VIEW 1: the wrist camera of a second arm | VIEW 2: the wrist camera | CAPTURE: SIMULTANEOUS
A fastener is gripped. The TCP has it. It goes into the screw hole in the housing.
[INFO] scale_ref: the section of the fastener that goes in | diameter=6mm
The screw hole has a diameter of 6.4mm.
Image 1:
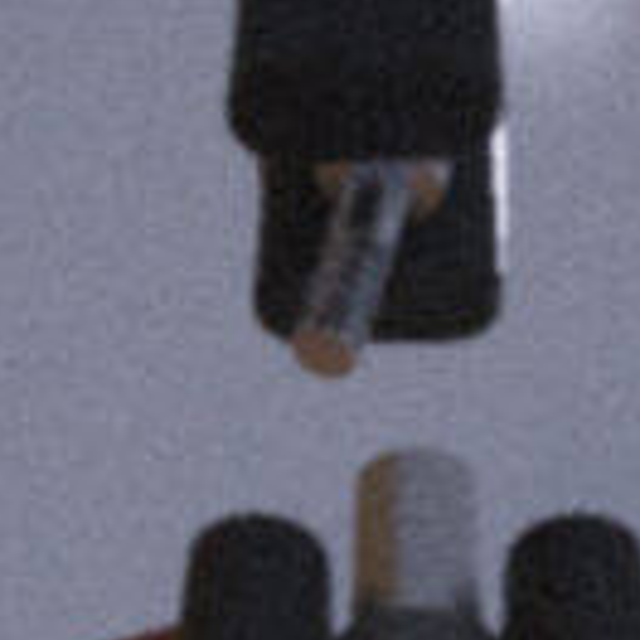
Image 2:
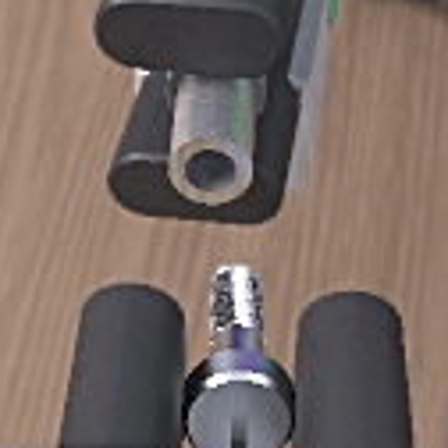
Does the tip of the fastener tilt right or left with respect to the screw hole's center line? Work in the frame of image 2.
Left
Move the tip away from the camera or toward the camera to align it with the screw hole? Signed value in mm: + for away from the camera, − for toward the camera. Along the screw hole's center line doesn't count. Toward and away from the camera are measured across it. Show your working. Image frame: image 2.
Image 2: tip at (235, 285), screw hole at (210, 171)
Image 1: tip at (324, 356), screw hole at (416, 490)
Let g be the gap along the axis, d the offset away from image 2's camera, and s the offset to the right in image 2
s ≈ 3.7 mm
In image 2 it looks 13.1 mm out along the axis: 0.6 g + 0.8 d - 0.02 s = 13.1
In image 1 it looks 11.1 mm out along the axis: 0.75 g - 0.04 d + 0.66 s = 11.1
Solving: g = 11.9 mm, d = 7.5 mm
So: -7.5
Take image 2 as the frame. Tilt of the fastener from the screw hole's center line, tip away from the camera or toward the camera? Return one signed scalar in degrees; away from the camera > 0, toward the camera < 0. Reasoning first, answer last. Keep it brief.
If it were straight, the fastener would be seen about 42° from end-on
It's seen about 31° from end-on
Its rear end leans 42 - 31 = 11° toward the camera, so its tip points away from the camera
So: 11
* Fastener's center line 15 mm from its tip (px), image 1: (363, 234)
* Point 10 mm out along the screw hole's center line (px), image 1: (416, 400)
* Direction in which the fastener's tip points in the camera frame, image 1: [-0.19, 0.76, -0.62]
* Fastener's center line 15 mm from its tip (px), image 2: (237, 358)
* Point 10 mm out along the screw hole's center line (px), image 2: (206, 223)
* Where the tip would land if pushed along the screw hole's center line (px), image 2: (238, 220)
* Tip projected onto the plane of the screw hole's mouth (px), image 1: (319, 462)
